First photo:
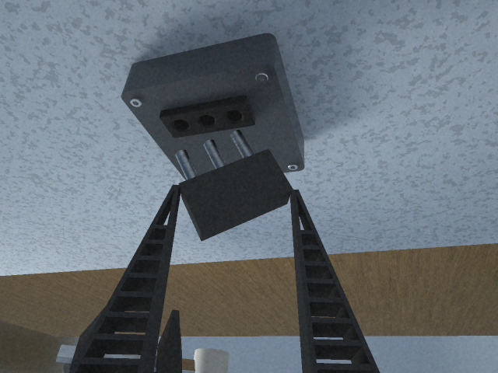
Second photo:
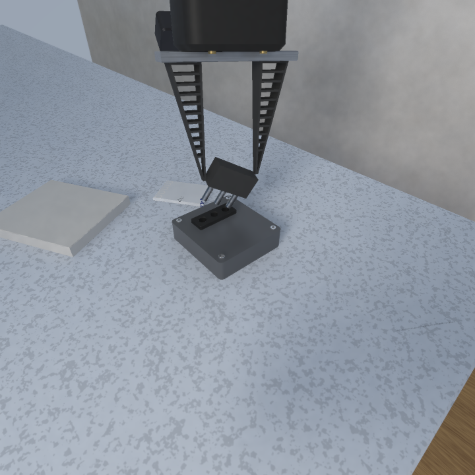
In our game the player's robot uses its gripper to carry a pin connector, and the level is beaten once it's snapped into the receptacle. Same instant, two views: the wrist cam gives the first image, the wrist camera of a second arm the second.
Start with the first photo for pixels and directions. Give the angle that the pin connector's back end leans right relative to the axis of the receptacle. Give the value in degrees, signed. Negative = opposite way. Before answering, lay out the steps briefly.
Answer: Leading end at (208, 143)
30 mm back along its center line: (241, 204)
If it were straight, that would be at (199, 207)
The difference has a component of 41.4 px right
At about 2.72 px/mm, that's 41.4 / 2.72 = 15.2 mm
Its back end leans asin(15.2 / 30) = 30° that way, so its leading end points left
Final answer: +30
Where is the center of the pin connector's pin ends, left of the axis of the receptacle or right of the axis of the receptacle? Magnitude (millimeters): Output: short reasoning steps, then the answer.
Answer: Leading end at (208, 143), receptacle at (207, 121)
Gap along the axis ≈ 10.9 mm
Pushed straight in, it lands at (212, 123)
Its miss has a component of 5.2 px right
Scale that way ≈ 2.4 px/mm
Offset = 5.2 / 2.4 = 2.2 mm
Final answer: right, 2.2 mm
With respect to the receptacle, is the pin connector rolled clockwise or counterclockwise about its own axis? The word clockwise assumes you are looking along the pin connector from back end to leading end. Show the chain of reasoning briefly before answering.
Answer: Across its leading end, its midline runs from (175, 155) to (240, 131)
Matched to the receptacle, that would run from (179, 160) to (239, 125)
So it's rolled about 20° clockwise
Final answer: clockwise
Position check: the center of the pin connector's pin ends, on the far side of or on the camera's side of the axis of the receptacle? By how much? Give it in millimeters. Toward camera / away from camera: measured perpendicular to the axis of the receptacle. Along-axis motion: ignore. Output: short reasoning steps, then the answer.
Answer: The first photo: leading end at (208, 143), receptacle at (207, 121)
The second photo: leading end at (216, 203), receptacle at (214, 214)
Let g be the gap along the axis, d the offset away from the first photo's camera, and s the offset to the right in the first photo
s ≈ 2.2 mm
In the first photo it looks 8.4 mm out along the axis: 0.75 g + 0.66 d - 0.01 s = 8.4
In the second photo it looks 8.9 mm out along the axis: 0.82 g - 0.57 d + 0.08 s = 8.9
Solving: g = 10.9 mm, d = 0.4 mm
Final answer: far side, 0.4 mm
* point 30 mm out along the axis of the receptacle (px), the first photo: (197, 181)
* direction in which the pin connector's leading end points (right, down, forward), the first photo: [-0.44, -0.81, 0.39]
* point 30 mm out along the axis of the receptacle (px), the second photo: (212, 183)
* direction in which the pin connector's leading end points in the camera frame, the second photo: [-0.51, 0.73, 0.46]
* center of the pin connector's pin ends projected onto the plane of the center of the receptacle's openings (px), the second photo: (216, 213)
